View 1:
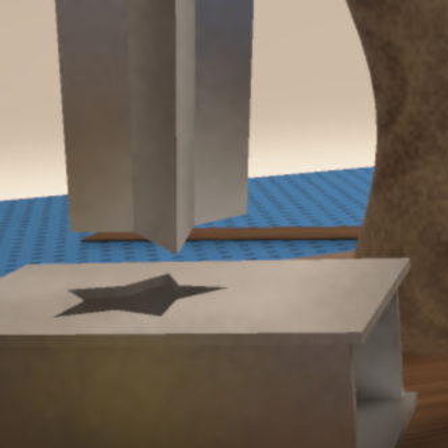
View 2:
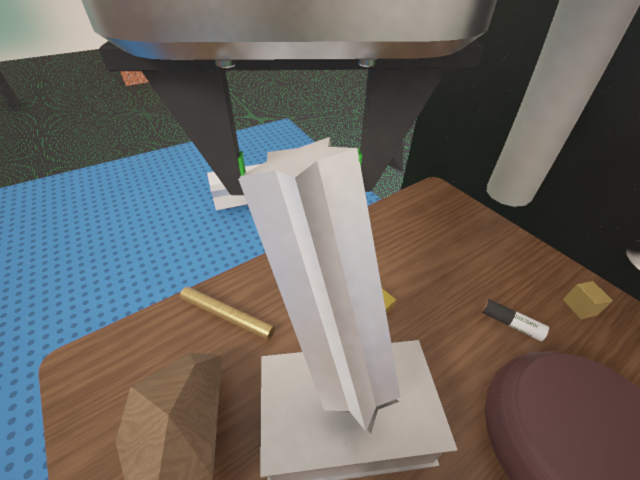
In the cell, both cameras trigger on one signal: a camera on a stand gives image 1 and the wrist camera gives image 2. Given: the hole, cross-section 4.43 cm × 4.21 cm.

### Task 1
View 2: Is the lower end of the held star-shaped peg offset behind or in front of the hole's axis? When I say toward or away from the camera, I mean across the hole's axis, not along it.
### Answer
In front
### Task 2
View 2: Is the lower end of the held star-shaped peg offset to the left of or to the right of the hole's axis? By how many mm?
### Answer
Left, 1.7 mm
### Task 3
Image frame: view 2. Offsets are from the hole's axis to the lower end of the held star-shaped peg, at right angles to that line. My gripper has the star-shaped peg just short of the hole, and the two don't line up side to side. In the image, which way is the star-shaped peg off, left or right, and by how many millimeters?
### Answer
Left, 1.7 mm
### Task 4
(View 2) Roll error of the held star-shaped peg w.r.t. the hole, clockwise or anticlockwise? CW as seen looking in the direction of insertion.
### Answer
Clockwise
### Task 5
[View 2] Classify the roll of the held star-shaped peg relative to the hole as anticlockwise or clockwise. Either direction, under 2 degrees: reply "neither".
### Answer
Clockwise
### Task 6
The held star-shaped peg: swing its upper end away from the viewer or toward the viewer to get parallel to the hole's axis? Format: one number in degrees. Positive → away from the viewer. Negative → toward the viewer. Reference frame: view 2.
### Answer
-9
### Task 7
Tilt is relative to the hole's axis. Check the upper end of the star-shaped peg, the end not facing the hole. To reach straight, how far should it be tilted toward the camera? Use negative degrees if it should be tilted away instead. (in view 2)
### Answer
9°
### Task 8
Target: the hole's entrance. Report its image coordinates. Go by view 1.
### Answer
(136, 295)
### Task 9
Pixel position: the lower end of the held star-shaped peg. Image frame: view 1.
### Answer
(154, 208)
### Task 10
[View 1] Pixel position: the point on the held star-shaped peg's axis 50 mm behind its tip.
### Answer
(151, 16)
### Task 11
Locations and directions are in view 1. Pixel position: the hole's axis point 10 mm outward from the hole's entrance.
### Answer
(131, 257)
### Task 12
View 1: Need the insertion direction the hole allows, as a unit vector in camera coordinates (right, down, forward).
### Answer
[0.05, 0.96, 0.29]
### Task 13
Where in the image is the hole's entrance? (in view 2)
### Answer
(362, 394)
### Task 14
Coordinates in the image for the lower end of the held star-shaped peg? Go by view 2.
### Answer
(360, 392)
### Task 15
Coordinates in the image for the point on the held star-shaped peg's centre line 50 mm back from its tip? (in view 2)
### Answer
(343, 331)
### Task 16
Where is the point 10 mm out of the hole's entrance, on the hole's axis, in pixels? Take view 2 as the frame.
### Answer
(364, 387)
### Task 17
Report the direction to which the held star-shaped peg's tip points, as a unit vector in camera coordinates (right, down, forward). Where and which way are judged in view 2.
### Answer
[0.23, 0.84, 0.49]
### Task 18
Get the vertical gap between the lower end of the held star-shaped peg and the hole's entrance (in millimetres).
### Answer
21.0 mm
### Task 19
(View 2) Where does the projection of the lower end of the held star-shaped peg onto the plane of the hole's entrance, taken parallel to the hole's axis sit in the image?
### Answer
(357, 405)
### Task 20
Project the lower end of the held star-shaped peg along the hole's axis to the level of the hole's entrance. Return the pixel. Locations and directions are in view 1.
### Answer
(164, 289)
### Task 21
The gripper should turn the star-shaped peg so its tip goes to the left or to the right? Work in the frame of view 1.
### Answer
So the tip goes to the right.
